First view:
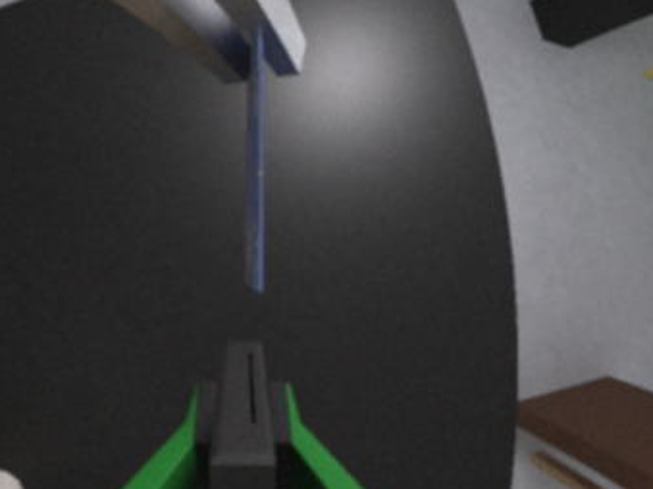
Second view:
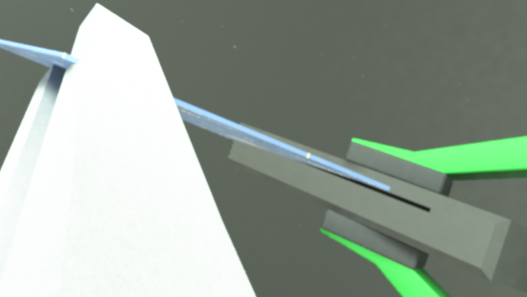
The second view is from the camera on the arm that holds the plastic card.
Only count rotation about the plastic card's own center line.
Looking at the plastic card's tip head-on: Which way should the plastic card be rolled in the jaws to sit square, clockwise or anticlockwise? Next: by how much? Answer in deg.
Anticlockwise, 31°
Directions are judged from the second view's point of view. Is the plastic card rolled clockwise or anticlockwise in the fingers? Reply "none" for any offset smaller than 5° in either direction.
Anticlockwise
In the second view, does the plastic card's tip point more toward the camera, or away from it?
Away
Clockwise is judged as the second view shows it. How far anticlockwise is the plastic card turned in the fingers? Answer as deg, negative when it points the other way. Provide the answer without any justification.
31
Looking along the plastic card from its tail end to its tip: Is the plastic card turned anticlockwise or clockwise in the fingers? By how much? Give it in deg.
Anticlockwise, 31°
